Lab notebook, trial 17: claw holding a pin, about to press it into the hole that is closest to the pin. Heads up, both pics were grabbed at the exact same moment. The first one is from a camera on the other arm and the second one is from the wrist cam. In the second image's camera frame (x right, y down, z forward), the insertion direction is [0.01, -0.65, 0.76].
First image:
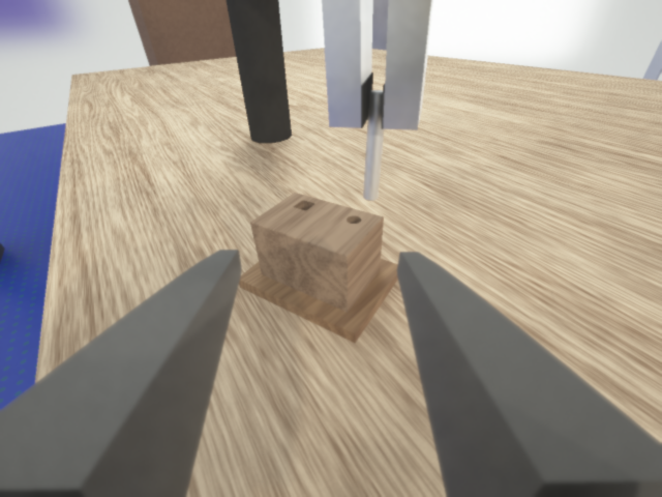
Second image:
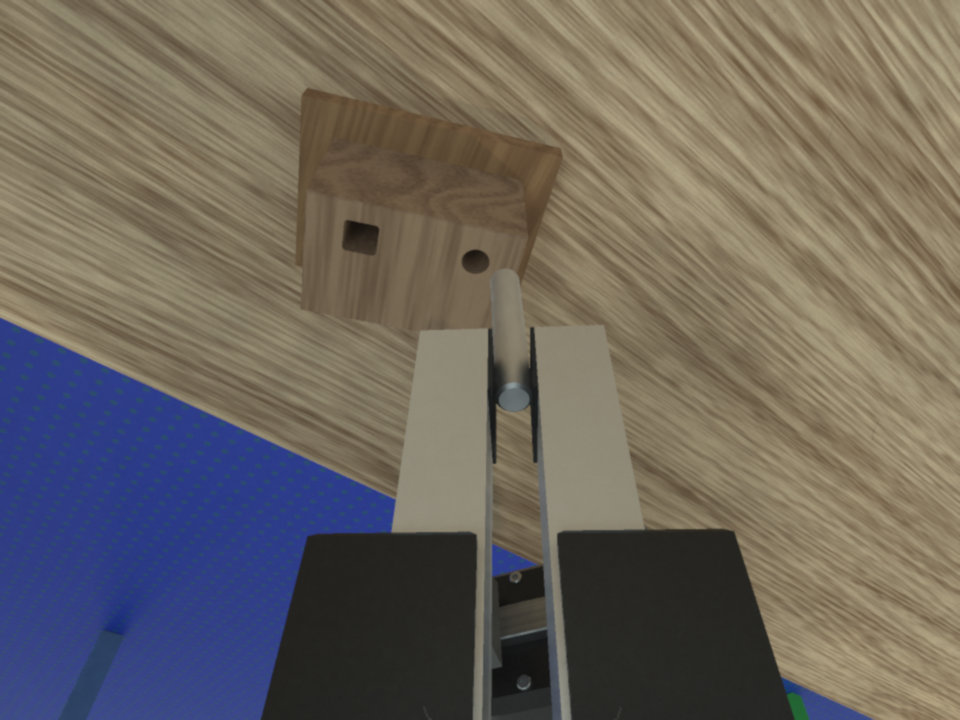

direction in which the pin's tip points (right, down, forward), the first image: [-0.01, 0.84, 0.54]
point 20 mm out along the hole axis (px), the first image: x=354, y=182
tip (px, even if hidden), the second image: x=504, y=280
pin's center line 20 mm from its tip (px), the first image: x=373, y=156
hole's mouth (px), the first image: x=353, y=219
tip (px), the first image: x=370, y=198

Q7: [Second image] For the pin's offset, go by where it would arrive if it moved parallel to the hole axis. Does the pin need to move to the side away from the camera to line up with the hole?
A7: Yes
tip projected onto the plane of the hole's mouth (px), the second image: x=503, y=255
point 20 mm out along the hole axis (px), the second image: x=474, y=305
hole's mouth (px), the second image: x=475, y=261
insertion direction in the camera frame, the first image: [0.04, 0.80, 0.60]

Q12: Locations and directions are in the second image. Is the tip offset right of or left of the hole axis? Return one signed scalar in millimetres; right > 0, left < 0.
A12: +7.5

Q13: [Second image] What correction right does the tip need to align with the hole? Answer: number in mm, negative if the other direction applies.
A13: -7.5
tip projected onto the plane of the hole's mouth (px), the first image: x=369, y=219

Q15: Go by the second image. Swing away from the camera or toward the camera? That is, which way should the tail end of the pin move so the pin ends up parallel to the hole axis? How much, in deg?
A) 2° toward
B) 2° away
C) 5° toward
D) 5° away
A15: D

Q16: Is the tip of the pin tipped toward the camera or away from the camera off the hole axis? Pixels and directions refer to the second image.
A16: away
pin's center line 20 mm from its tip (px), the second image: x=508, y=323

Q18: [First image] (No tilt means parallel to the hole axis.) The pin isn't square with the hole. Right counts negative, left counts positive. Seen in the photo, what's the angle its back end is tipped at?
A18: -2°

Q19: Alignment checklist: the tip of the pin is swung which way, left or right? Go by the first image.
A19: left

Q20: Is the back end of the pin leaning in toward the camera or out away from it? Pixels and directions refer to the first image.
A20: away

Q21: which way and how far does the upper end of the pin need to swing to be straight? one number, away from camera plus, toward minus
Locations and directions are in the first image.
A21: -4°

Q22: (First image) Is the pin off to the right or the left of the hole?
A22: It's off to the right.

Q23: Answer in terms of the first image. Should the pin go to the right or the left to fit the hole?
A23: It should go to the left.
